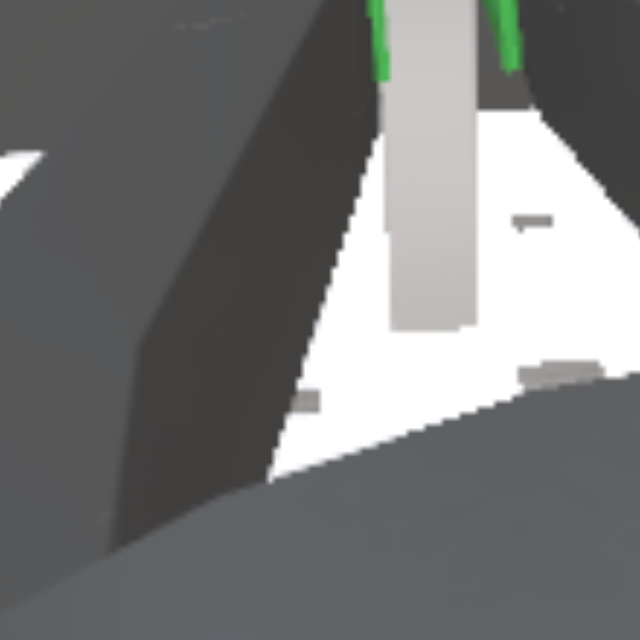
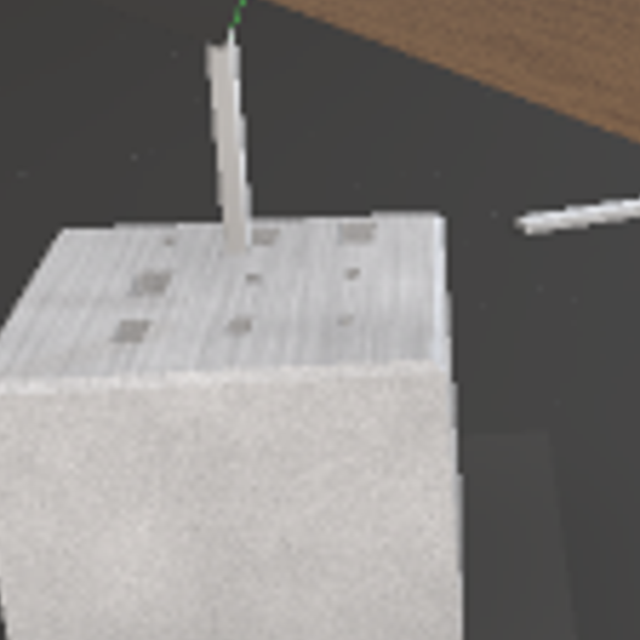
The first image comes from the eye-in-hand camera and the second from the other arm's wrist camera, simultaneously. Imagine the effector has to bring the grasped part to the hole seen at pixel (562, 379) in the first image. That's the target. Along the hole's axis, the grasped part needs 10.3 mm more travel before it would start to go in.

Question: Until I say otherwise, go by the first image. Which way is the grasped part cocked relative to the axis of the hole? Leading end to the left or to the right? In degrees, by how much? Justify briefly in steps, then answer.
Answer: Leading end at [432, 318]
30 mm back along its center line: [427, 74]
If it were straight, that would be at [418, 83]
The difference has a component of 9.1 px to the right
At about 12.08 px/mm, that's 9.1 / 12.08 = 0.8 mm
Its upper end leans asin(0.8 / 30) = 2° that way, so its leading end points to the left
Final answer: left, 2°
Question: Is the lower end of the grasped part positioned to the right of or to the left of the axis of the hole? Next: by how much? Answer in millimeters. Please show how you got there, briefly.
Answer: Leading end at [432, 318], hole at [562, 379]
Gap along the axis ≈ 10.3 mm
Pushed straight in, it lands at [437, 390]
Its miss has a component of 125.5 px to the left
Scale that way ≈ 10.76 px/mm
Offset = 125.5 / 10.76 = 11.7 mm
Final answer: left, 11.7 mm
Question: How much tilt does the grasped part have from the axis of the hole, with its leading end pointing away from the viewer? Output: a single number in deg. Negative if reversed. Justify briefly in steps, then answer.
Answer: If it were straight, the grasped part would be seen about 38° from end-on
It's seen about 40° from end-on
Its upper end leans 40 - 38 = 2° away from the viewer, so its leading end points toward the viewer
Final answer: -2
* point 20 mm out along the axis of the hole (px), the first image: [561, 235]
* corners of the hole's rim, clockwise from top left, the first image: [515, 364], [601, 356], [609, 394], [522, 402]
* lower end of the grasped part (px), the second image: [239, 248]
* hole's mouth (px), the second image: [239, 326]
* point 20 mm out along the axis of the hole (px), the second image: [226, 216]
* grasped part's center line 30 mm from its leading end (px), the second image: [224, 82]
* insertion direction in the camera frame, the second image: [0.02, 0.90, 0.44]
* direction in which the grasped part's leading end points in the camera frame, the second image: [-0.02, 0.89, 0.46]
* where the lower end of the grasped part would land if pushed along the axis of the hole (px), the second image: [245, 303]
